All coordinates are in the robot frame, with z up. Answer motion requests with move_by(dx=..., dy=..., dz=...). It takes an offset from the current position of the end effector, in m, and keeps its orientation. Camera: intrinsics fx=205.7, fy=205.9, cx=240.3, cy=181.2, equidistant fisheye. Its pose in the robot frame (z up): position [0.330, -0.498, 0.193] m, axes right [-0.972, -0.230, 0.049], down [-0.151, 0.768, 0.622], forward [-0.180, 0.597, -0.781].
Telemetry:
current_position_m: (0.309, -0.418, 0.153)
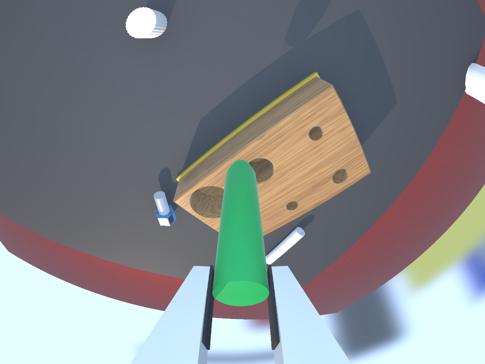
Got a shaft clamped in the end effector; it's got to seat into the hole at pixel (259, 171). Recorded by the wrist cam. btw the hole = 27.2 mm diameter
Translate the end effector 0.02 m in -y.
move_by(dx=0.000, dy=-0.020, dz=0.000)
